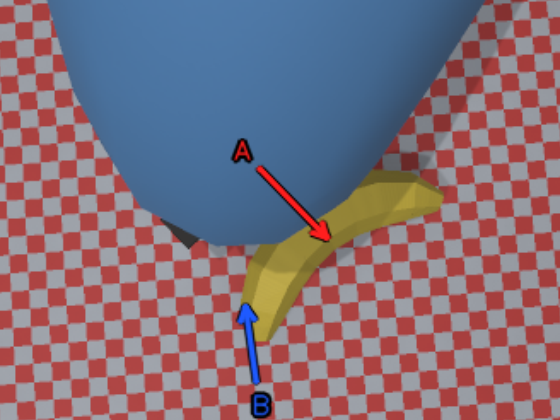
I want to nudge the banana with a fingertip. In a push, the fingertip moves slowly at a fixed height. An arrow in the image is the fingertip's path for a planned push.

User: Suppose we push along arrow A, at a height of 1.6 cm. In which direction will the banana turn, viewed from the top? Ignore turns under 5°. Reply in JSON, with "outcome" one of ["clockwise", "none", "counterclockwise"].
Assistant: {"outcome": "none"}
